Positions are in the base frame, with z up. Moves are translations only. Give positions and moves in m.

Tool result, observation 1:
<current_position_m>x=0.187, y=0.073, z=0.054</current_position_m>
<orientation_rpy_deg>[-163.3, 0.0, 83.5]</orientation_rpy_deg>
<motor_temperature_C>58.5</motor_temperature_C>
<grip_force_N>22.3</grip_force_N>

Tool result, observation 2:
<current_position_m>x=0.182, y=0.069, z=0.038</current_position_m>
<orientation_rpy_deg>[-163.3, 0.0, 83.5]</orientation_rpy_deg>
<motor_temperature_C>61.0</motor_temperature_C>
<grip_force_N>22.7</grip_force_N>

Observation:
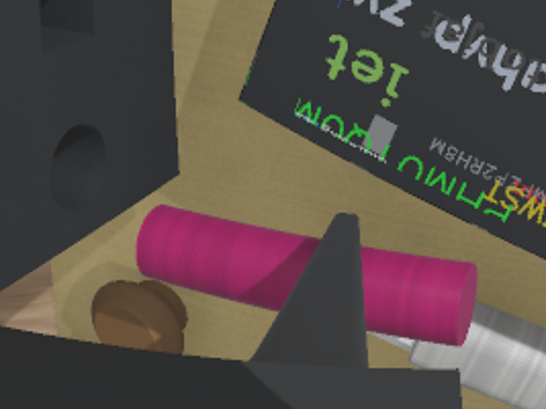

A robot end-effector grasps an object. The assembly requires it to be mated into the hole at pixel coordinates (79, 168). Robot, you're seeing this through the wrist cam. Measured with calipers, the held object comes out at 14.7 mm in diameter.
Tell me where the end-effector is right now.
x=0.182, y=0.069, z=0.038
